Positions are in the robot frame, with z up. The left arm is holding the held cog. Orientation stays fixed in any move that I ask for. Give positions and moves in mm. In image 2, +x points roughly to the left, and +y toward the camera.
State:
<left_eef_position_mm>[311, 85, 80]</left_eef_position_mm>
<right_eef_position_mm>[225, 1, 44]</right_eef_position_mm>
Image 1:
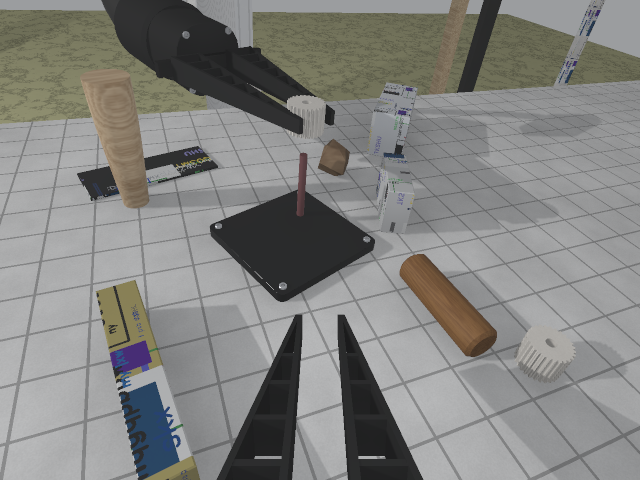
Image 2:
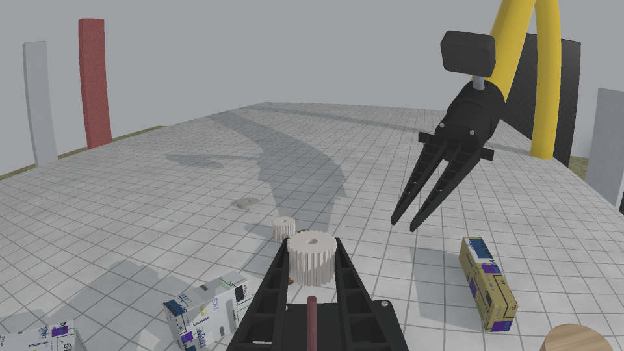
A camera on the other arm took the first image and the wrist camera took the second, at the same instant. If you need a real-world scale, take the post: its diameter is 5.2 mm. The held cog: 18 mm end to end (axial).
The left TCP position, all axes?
[311, 85, 80]
